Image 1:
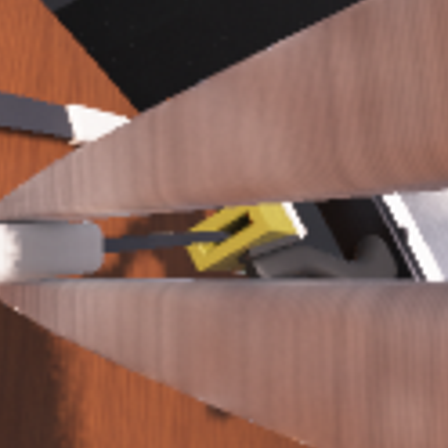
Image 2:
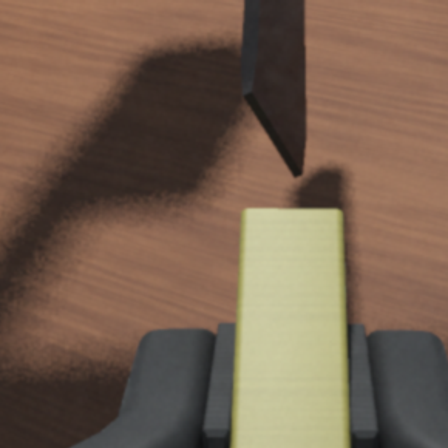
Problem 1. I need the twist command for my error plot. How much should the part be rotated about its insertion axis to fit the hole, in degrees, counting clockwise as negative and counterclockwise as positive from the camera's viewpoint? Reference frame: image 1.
27.7°
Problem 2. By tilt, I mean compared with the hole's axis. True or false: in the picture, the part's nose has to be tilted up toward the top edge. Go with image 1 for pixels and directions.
False
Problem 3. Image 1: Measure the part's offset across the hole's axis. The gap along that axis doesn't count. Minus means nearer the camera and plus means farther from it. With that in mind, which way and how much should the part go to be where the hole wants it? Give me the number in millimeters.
+1.9 mm
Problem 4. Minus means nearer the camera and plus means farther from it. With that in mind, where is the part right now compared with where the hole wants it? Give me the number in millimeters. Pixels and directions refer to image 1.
-1.9 mm
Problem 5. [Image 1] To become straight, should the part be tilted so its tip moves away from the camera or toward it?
It should be tilted so its tip moves away from the camera.
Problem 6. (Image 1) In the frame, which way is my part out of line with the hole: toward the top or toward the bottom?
bottom
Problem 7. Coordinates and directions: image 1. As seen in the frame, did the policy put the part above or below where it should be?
Below
